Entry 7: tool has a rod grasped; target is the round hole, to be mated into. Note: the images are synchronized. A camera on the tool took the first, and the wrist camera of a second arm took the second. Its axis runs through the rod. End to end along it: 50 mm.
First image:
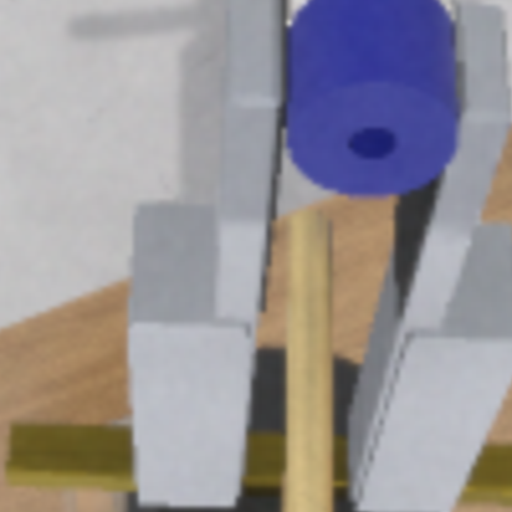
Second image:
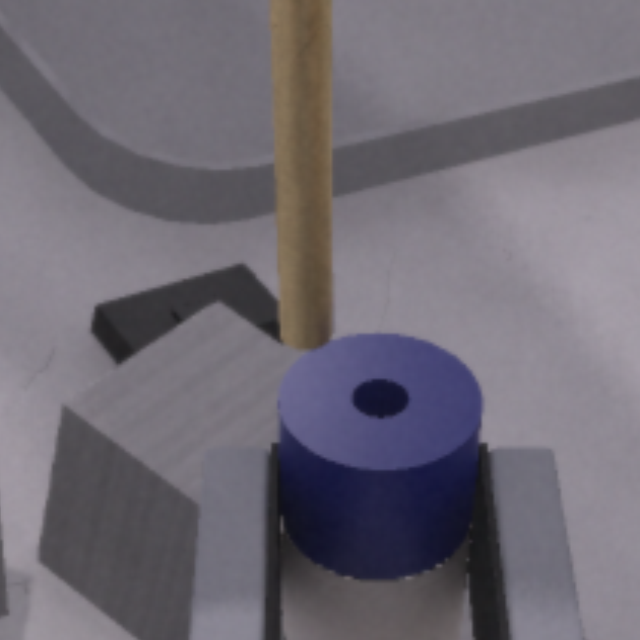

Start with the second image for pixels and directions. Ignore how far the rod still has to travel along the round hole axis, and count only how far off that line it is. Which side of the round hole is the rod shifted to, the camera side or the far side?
The camera side, 2 mm.
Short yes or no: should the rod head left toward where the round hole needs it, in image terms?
No
